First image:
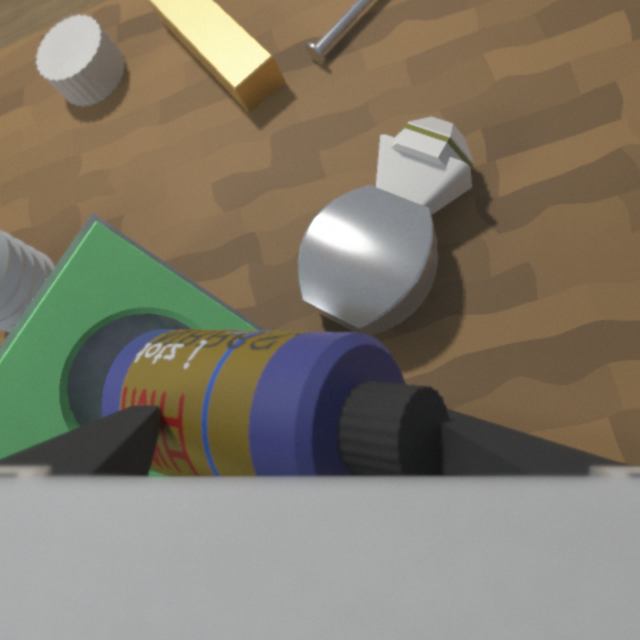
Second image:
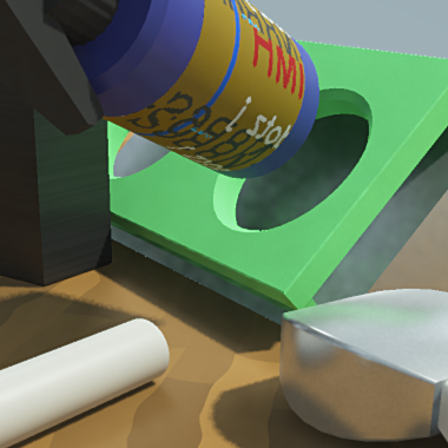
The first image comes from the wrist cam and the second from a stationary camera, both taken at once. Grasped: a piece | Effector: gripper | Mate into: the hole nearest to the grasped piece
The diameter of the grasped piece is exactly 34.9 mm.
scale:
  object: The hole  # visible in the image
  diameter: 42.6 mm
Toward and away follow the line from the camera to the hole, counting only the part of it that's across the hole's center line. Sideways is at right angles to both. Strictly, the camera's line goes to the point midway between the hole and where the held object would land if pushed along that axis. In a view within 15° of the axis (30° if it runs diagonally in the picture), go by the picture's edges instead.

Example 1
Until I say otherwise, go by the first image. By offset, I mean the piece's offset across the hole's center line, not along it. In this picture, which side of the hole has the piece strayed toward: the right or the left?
It has strayed toward the right.
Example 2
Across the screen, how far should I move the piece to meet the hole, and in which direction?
1 mm to the left
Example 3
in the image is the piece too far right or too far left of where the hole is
too far right
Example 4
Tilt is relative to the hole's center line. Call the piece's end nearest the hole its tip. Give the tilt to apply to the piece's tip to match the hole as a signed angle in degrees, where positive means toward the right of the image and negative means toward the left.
+29°
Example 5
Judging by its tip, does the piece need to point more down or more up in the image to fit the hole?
up
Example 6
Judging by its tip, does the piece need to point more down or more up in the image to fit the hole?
up
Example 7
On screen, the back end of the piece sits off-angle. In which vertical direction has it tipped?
Up
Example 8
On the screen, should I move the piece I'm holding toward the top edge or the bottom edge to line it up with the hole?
bottom
